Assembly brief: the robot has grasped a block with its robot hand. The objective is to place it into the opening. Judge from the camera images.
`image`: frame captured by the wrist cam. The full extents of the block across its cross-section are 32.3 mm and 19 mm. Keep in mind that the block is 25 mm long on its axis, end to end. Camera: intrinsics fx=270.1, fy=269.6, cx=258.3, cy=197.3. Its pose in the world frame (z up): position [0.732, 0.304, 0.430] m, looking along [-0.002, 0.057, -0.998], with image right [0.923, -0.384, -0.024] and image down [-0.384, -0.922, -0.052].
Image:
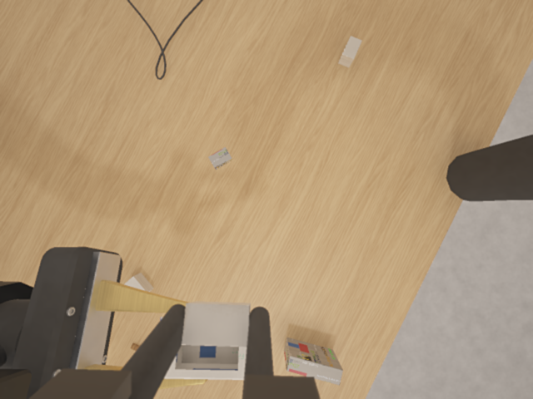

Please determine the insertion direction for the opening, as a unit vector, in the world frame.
[-0.13, -0.24, -0.96]

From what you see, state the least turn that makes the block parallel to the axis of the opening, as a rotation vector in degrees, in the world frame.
[0, 0, 0]

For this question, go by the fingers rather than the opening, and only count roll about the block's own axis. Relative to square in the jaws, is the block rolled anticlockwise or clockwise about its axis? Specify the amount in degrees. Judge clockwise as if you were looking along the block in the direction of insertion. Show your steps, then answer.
Across its leading end, its midline runs from [221, 337] to [223, 302]
Square in the fingers, that would run from [221, 337] to [223, 302]
So it's rolled about 0°
=> 0 deg

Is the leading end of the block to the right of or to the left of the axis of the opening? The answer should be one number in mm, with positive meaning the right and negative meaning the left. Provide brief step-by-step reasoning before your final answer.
Leading end at [222, 319], opening at [207, 347]
Gap along the axis ≈ 0.1 mm
Pushed straight in, it lands at [222, 319]
Its miss has a component of 13.2 px to the right
Scale that way ≈ 1.74 px/mm
Offset = 13.2 / 1.74 = 7.6 mm
=> +7.6

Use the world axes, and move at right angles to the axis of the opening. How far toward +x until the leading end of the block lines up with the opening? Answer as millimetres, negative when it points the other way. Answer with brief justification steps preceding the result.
Move to the right ≈ -7.6 mm, along [0.92, -0.38, -0.03]
Move toward the bottom of the picture ≈ 14.8 mm, along [-0.36, -0.89, 0.28]
x: -7.6 × 0.92 + 14.8 × -0.36 = -12.3 mm
=> -12.3

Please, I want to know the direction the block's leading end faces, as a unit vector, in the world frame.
[-0.13, -0.24, -0.96]

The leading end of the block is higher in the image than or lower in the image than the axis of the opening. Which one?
Higher

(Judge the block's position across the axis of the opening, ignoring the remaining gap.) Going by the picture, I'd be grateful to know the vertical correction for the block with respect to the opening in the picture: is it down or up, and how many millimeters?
Down, 14.8 mm

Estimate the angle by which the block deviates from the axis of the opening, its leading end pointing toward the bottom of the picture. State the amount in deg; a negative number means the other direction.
0

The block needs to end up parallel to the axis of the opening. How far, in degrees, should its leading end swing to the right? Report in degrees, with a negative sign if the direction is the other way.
0

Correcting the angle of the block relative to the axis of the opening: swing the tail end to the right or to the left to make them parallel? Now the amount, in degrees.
0 deg
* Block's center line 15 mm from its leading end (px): [218, 322]
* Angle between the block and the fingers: 20 deg
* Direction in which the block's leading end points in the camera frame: [0.00, 0.32, 0.95]
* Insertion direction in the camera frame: [0.00, 0.32, 0.95]
